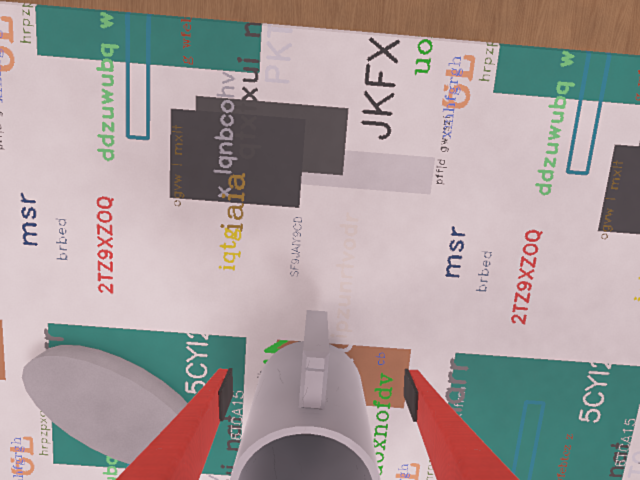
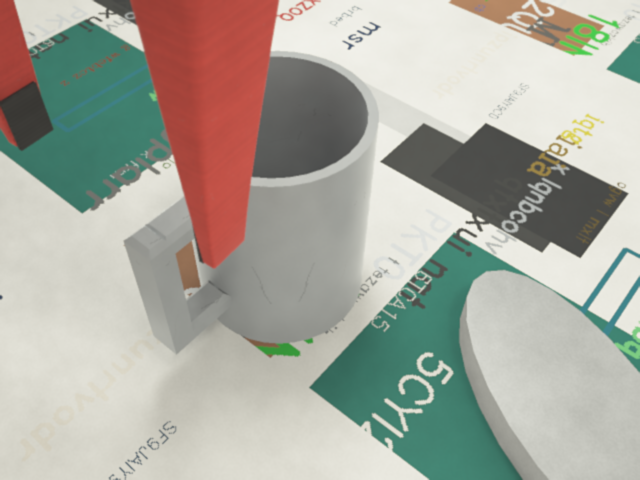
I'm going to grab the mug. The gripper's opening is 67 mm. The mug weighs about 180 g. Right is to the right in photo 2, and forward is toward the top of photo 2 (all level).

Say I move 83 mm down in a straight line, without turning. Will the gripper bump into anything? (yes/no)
no
